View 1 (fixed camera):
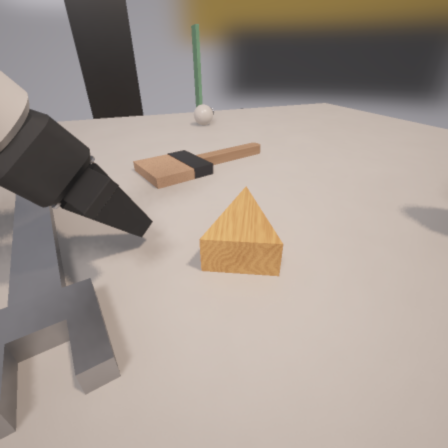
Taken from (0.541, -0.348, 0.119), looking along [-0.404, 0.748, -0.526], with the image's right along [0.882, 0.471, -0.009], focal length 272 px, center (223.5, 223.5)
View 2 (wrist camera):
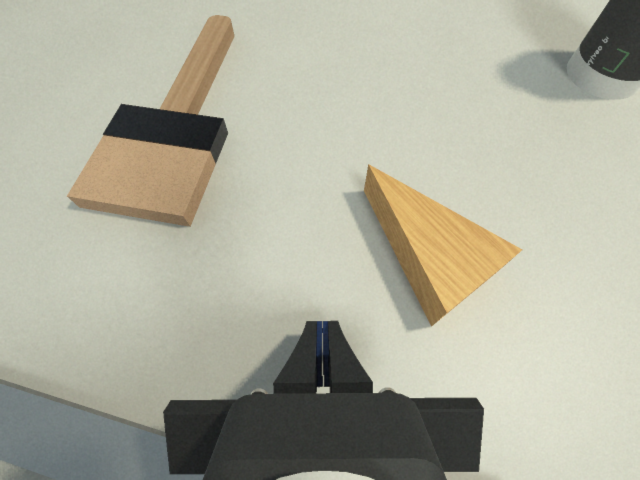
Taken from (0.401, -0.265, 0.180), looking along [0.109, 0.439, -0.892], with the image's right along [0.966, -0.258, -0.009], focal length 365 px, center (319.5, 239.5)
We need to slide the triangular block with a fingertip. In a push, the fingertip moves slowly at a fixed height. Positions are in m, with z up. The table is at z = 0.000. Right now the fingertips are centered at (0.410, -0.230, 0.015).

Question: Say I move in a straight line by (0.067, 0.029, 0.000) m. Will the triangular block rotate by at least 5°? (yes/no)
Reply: no

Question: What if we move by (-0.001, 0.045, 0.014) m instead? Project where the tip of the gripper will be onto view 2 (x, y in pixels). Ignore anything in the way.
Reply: (295, 235)

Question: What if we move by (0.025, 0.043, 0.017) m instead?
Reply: (349, 222)

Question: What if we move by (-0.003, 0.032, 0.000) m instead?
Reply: (299, 271)

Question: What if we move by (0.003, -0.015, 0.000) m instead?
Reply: (339, 366)

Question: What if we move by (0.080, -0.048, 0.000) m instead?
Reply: (539, 396)
